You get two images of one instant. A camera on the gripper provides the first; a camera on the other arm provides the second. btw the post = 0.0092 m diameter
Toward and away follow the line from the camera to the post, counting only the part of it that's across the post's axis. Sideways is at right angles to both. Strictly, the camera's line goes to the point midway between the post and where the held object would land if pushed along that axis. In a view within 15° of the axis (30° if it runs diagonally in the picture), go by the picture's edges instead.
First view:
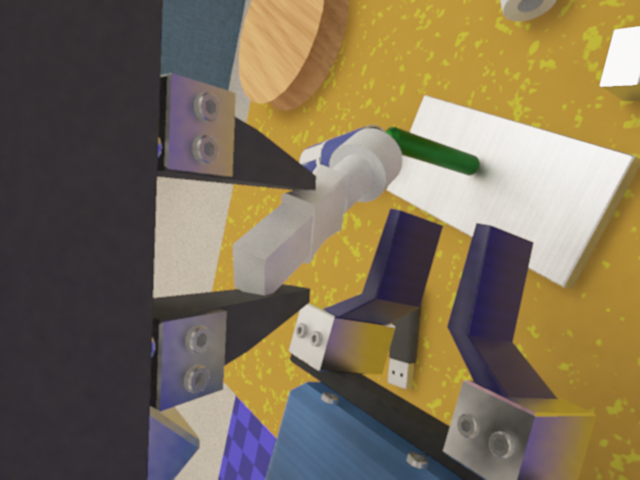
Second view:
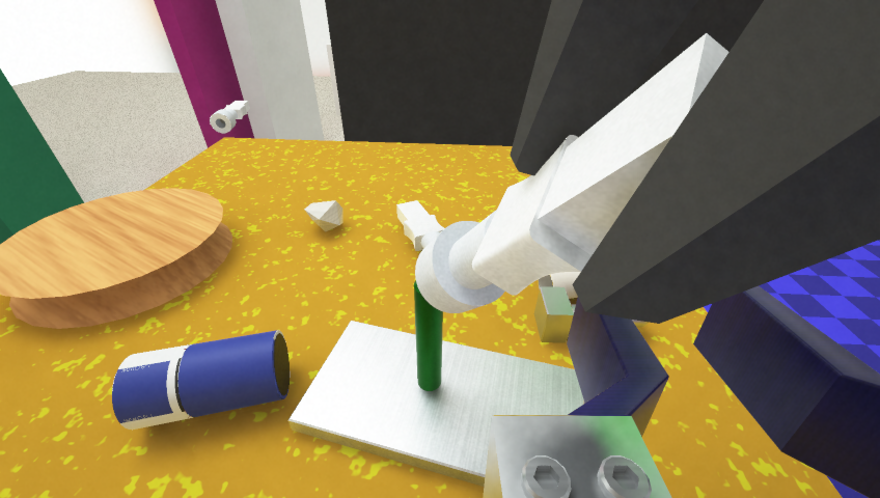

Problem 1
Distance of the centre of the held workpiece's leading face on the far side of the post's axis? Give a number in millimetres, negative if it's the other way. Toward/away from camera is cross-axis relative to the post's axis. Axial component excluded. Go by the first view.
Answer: -8.0
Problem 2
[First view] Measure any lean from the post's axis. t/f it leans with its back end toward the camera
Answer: true
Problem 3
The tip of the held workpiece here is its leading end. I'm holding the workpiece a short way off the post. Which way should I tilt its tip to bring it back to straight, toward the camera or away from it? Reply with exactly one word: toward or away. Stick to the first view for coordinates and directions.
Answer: toward
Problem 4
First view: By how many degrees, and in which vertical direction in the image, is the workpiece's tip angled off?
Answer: 29° up
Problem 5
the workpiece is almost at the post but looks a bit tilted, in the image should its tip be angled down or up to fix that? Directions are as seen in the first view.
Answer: its tip should be angled down.
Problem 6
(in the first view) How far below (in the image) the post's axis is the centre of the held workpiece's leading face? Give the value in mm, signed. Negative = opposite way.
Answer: 7.6
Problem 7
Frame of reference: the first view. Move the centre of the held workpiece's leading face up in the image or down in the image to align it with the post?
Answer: up
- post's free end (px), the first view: (386, 137)
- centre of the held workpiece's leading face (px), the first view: (374, 156)
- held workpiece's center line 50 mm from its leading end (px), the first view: (296, 229)
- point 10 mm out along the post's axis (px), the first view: (366, 130)
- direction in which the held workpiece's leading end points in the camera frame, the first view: [0.52, -0.52, 0.68]
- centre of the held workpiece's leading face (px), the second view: (451, 274)
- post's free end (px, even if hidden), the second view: (428, 279)
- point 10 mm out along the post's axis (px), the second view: (428, 253)
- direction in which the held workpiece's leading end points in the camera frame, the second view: [-0.34, 0.29, 0.89]
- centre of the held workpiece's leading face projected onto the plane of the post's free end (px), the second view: (450, 300)
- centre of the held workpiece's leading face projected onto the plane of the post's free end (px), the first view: (394, 162)
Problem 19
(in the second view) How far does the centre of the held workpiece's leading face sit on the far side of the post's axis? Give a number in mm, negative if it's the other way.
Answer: -8.9
